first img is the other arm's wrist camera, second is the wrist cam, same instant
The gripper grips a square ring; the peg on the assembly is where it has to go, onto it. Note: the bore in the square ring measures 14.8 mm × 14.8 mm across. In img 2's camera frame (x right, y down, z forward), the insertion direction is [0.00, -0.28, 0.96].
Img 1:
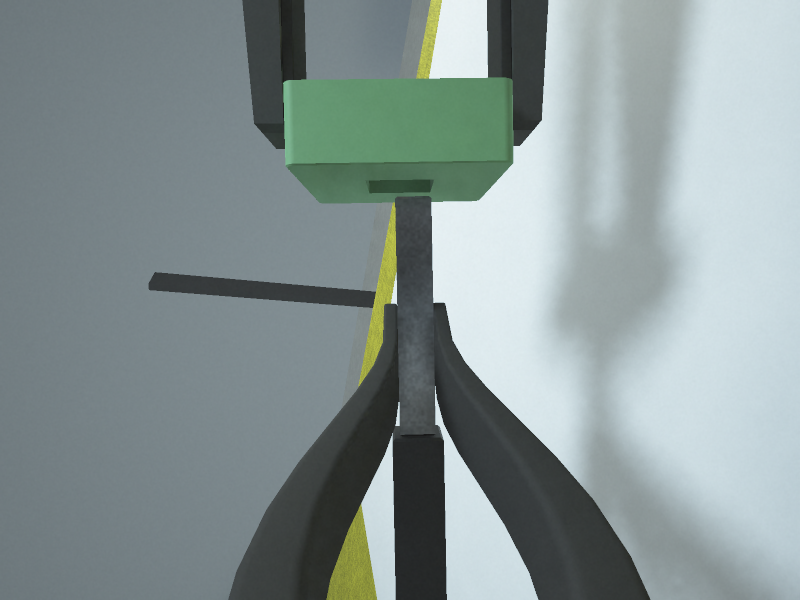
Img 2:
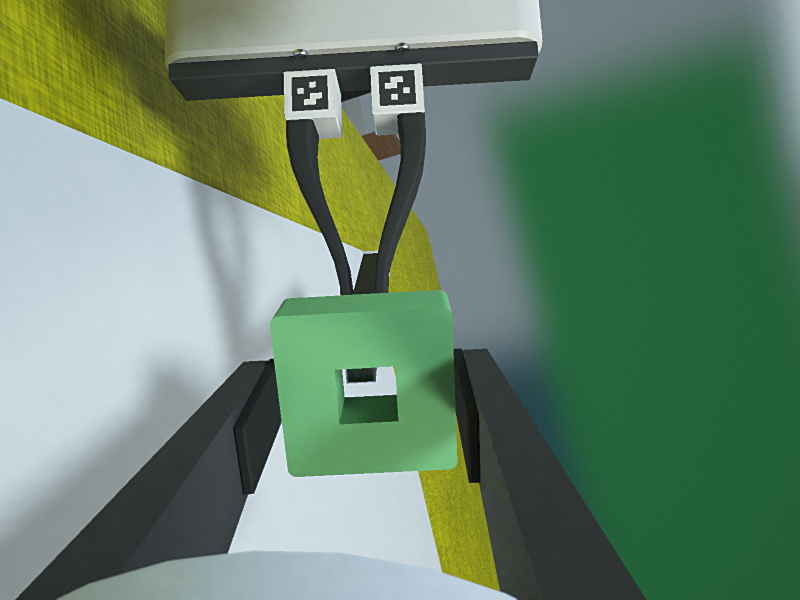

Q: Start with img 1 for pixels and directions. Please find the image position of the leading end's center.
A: (399, 186)
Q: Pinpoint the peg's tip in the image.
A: (412, 199)
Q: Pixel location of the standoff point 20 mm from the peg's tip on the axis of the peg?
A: (410, 111)
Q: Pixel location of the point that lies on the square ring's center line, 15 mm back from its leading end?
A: (398, 120)
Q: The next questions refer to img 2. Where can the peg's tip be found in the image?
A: (359, 370)
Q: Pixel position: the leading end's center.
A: (369, 370)
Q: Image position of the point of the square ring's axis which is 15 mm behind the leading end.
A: (366, 394)
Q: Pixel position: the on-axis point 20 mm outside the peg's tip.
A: (354, 402)
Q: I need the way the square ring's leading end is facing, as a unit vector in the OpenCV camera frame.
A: [0.00, -0.28, 0.96]
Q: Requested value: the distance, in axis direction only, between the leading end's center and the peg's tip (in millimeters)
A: 2.7 mm
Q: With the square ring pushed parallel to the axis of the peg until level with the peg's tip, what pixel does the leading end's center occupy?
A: (370, 367)
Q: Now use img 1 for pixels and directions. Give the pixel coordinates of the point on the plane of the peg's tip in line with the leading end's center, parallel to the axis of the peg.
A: (400, 198)
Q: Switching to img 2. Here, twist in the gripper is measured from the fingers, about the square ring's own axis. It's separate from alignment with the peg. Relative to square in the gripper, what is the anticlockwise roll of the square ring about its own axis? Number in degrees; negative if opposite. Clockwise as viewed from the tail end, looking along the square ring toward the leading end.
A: 0
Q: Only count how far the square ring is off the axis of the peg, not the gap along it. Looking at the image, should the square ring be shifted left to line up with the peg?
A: Yes
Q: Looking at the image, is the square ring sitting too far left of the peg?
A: No
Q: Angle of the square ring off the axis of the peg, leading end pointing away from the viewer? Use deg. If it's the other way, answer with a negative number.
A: 0
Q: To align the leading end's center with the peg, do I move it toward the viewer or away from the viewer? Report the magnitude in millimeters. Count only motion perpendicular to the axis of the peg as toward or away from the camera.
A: Away, 1.4 mm
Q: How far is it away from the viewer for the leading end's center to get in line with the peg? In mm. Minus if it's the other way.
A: +1.4
